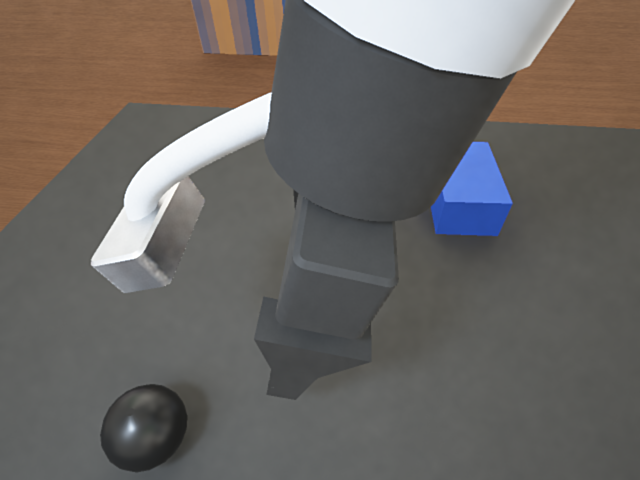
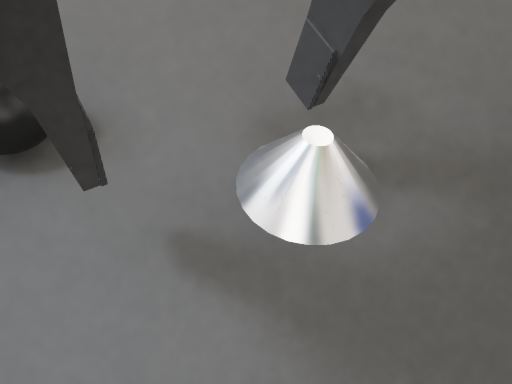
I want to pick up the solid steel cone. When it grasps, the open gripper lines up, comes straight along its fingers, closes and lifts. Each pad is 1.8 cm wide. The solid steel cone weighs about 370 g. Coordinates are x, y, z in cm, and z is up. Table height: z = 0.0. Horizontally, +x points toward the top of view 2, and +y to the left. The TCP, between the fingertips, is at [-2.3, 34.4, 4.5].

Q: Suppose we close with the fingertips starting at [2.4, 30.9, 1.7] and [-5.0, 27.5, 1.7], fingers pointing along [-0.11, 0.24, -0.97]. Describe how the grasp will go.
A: It slips out of the fingers as they lift.
